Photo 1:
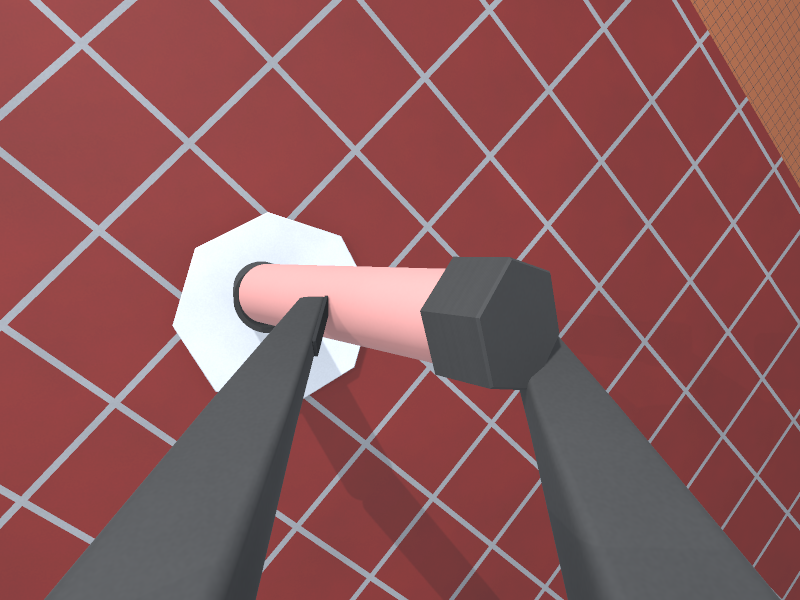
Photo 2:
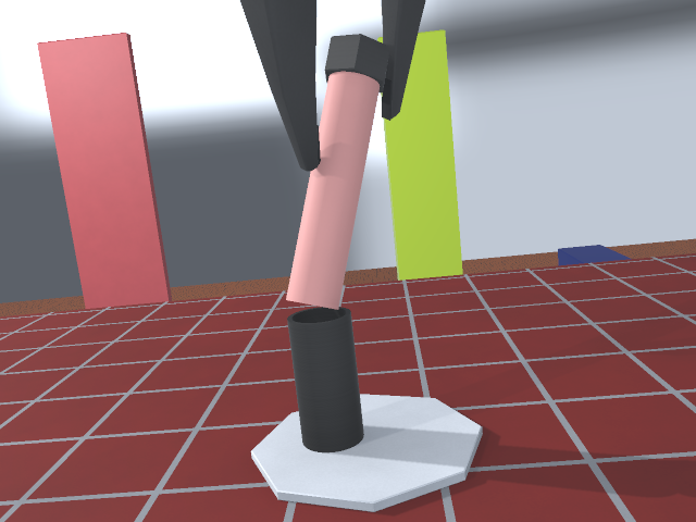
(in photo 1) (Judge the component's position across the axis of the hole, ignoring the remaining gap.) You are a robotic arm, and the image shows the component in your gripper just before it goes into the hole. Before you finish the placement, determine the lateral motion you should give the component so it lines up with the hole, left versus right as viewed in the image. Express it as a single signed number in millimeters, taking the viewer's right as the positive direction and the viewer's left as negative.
+1.1 mm

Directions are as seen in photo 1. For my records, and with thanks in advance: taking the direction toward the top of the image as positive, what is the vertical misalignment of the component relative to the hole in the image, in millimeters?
+2.4 mm

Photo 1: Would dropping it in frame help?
Yes

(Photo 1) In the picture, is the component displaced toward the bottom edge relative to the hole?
No

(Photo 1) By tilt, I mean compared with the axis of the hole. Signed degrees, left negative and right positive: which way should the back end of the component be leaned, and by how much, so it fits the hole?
-22°

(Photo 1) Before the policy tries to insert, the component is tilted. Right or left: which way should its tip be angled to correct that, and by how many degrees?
Right, 22 degrees
